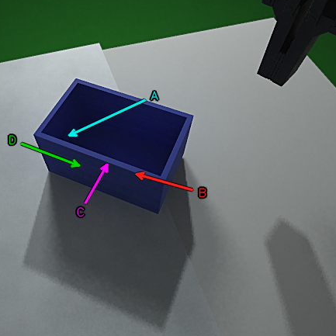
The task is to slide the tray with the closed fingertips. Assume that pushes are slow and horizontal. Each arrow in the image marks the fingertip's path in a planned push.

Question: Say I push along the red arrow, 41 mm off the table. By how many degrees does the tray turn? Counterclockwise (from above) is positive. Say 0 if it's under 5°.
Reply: -20
